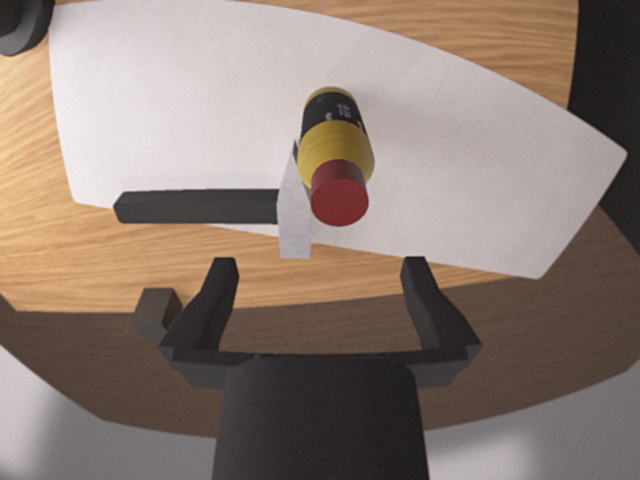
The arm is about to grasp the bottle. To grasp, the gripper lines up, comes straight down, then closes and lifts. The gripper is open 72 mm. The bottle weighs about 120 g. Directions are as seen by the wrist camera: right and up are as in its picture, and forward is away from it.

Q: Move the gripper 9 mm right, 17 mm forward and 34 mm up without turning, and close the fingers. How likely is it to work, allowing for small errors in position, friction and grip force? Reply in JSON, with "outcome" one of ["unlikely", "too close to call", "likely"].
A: {"outcome": "likely"}

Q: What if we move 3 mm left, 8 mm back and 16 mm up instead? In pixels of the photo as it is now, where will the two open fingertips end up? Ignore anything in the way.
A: (225, 230) and (398, 229)

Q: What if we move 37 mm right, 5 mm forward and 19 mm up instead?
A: (321, 224) and (471, 225)
